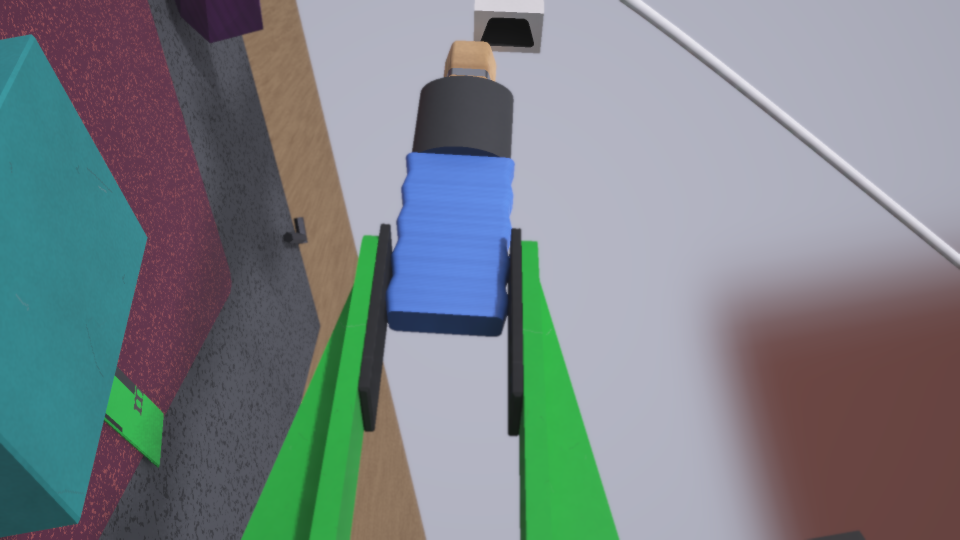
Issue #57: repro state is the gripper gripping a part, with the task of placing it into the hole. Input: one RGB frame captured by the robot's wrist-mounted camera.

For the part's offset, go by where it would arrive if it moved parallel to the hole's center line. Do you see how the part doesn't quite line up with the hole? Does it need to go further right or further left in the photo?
It needs to go further right.
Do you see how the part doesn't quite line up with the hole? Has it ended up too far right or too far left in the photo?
It's ended up too far left.
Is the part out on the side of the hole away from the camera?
Yes
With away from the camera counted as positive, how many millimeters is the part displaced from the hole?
6 mm
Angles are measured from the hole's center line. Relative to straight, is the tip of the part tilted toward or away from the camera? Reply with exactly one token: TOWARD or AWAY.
TOWARD
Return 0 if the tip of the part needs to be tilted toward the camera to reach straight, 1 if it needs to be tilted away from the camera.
1
